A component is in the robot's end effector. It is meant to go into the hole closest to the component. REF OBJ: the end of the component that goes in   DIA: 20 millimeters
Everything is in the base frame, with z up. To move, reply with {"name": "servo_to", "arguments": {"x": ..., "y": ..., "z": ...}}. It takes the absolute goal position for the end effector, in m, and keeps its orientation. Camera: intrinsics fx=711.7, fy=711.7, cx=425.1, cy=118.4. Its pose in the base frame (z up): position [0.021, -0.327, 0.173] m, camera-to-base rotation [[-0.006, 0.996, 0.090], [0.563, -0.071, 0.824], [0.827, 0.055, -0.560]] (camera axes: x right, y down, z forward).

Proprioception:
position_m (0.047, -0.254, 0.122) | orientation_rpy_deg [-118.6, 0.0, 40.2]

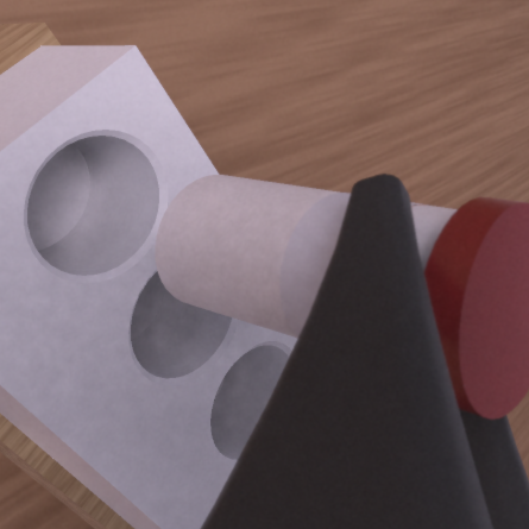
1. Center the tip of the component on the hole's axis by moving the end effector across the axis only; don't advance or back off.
{"name": "servo_to", "arguments": {"x": 0.044, "y": -0.258, "z": 0.122}}
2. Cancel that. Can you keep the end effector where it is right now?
{"name": "servo_to", "arguments": {"x": 0.047, "y": -0.254, "z": 0.122}}
